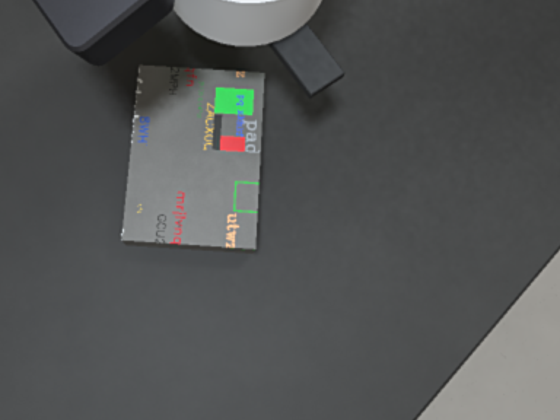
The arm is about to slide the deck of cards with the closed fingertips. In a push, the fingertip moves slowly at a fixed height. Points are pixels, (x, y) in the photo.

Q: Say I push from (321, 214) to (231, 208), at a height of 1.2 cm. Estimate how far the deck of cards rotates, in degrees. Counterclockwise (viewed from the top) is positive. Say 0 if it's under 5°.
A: -16
